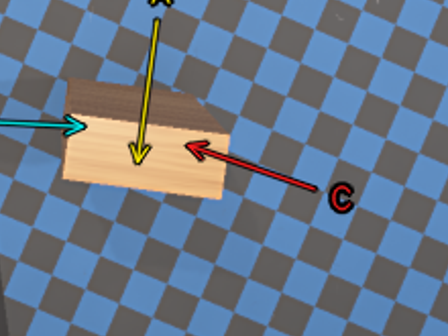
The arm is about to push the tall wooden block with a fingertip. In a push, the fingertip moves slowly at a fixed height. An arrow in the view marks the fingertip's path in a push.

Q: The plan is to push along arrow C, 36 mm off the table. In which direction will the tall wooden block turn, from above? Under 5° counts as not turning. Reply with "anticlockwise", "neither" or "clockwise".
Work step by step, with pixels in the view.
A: The push goes from [314, 189] to [188, 145].
In the view, it goes mostly left.
The center of mass is at [135, 130].
The push's line passes through the center of mass.
Pushing left, through the center of mass, slides it with almost no turn.
Answer: neither
